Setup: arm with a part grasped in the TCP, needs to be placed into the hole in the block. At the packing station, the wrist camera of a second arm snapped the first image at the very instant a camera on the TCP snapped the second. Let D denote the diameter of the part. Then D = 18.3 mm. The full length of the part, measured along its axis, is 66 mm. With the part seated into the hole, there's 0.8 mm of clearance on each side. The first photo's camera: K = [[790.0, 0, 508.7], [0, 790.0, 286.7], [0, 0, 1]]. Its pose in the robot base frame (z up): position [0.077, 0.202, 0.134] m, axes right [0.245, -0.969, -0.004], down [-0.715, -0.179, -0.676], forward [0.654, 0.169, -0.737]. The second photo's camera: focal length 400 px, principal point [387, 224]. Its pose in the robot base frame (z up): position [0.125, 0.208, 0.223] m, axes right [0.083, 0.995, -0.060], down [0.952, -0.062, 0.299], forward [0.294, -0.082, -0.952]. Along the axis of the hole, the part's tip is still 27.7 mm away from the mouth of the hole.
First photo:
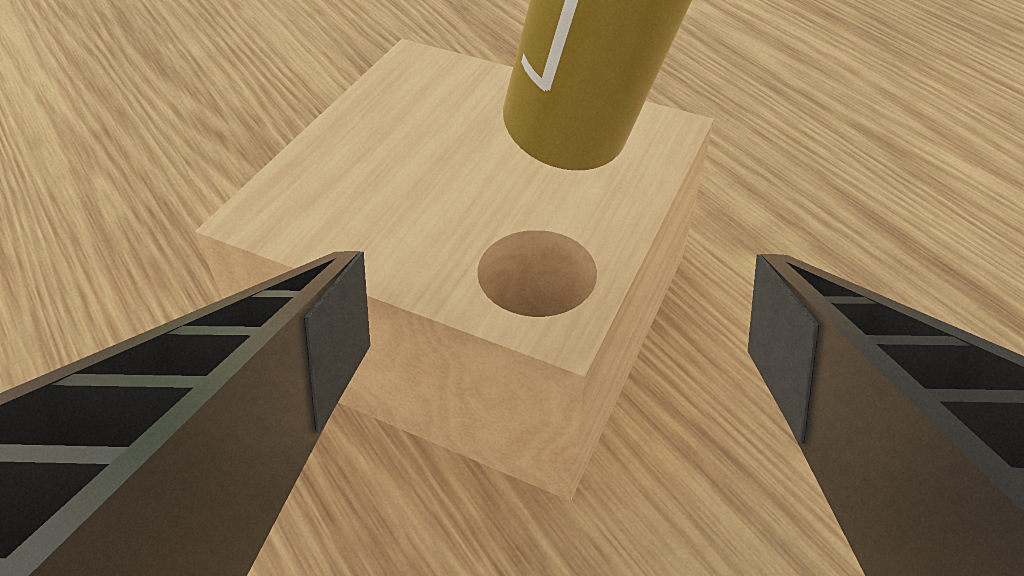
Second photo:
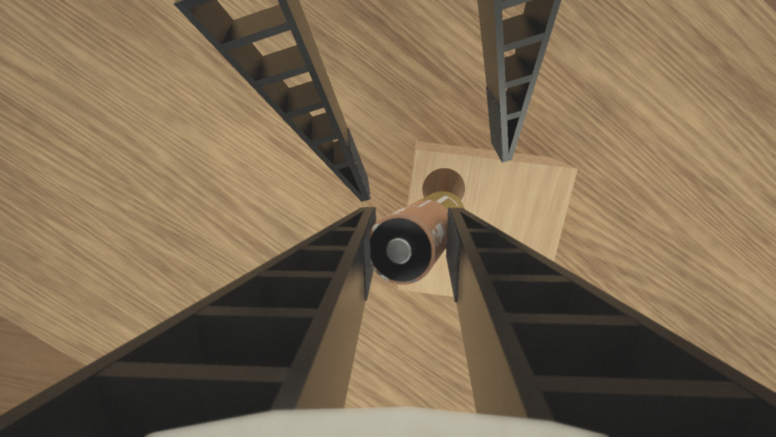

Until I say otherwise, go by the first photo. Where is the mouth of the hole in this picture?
[537, 271]
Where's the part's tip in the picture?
[565, 122]
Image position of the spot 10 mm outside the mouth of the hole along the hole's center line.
[538, 227]
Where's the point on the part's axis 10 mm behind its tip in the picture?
[583, 70]
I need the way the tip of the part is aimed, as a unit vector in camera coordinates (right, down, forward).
[-0.18, 0.51, 0.84]
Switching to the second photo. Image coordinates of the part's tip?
[442, 213]
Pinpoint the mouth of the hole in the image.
[443, 189]
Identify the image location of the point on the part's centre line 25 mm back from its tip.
[430, 224]
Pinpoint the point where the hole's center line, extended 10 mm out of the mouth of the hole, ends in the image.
[445, 194]
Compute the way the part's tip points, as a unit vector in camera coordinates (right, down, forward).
[0.30, -0.17, 0.94]
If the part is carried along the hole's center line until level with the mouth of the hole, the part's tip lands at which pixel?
[438, 197]
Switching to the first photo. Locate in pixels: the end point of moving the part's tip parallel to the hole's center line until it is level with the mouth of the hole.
[557, 257]
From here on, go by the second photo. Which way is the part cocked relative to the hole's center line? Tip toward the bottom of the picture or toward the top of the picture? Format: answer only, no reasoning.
down
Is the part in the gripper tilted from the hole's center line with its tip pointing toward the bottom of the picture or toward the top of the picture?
down
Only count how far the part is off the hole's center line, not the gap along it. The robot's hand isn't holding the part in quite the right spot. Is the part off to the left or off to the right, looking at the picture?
It's off to the left.
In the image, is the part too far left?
Yes
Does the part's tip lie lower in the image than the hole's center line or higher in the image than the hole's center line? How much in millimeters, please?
lower, 4.1 mm
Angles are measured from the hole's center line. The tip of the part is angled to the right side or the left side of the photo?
It is angled to the right side.
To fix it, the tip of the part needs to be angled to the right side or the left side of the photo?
It needs to be angled to the left side.
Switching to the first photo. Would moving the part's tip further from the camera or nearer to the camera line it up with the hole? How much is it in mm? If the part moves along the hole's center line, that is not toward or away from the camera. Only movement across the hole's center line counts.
nearer, 3.4 mm
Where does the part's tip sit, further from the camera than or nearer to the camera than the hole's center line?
further
